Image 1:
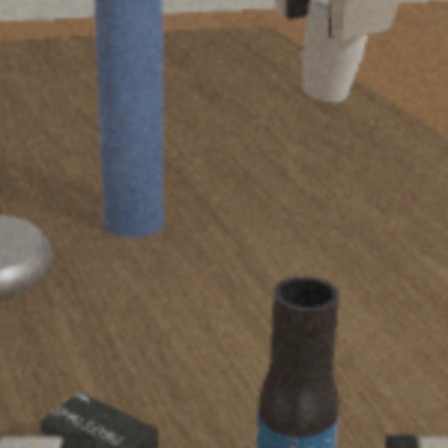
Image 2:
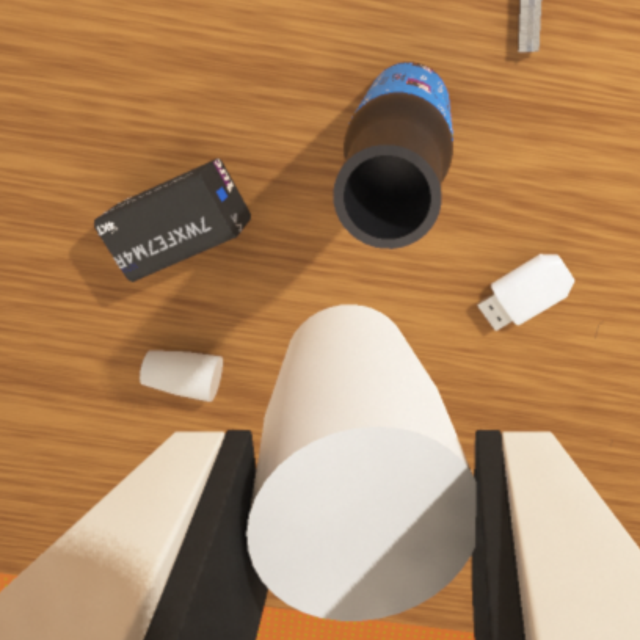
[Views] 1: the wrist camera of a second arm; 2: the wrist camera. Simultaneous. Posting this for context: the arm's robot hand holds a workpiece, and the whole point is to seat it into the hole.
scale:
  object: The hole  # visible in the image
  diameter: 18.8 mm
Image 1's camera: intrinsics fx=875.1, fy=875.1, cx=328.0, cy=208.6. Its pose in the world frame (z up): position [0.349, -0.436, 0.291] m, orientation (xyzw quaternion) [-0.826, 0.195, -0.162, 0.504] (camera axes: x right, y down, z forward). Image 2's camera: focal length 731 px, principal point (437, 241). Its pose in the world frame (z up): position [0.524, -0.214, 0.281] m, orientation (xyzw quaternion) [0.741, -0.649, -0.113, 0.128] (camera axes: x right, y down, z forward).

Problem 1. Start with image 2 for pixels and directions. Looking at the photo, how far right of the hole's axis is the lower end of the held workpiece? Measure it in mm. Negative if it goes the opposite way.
0

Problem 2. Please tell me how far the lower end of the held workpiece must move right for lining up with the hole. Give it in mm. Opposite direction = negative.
0

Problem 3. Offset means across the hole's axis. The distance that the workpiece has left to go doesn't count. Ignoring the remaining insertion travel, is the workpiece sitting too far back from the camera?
No.

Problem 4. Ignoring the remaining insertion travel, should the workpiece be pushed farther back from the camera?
Yes.

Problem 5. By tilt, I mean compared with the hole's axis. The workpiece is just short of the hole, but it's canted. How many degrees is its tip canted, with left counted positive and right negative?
+10°

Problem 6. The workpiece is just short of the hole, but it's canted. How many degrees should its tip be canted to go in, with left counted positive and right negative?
-10°

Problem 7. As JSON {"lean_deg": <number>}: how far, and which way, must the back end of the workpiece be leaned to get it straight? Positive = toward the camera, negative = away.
{"lean_deg": -3}

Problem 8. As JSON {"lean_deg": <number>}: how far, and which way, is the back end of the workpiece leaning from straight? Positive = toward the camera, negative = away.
{"lean_deg": 3}
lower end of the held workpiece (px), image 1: (324, 90)
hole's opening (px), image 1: (306, 292)
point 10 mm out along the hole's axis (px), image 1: (308, 268)
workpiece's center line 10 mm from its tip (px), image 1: (330, 61)
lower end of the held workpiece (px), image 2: (347, 359)
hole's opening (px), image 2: (387, 198)
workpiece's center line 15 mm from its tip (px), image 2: (356, 431)
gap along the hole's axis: 74 mm
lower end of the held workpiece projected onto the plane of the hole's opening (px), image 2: (387, 190)
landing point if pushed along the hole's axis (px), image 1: (310, 291)
